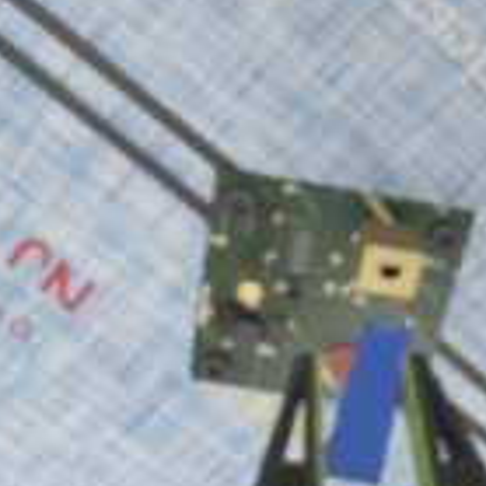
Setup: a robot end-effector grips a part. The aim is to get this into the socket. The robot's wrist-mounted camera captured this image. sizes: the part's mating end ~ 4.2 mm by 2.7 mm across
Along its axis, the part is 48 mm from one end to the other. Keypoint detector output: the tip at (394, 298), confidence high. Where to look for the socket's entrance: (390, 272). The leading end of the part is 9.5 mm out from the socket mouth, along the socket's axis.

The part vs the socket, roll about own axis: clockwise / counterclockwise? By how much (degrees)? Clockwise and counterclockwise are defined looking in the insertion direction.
Can't tell exactly from this view: probably between 5° clockwise and 36° counterclockwise. I'd look again from closer, or from another side.

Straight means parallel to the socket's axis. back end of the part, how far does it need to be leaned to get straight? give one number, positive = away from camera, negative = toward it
+5°

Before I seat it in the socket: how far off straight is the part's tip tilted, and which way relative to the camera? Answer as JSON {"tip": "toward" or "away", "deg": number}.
{"tip": "away", "deg": 5}

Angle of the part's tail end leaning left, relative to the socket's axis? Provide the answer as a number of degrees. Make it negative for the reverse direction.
11
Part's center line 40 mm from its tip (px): (360, 435)
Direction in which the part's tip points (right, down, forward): [0.22, -0.44, 0.87]
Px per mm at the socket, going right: 5.4
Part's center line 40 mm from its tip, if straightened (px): (424, 447)
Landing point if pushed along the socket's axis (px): (389, 273)
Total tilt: 12°
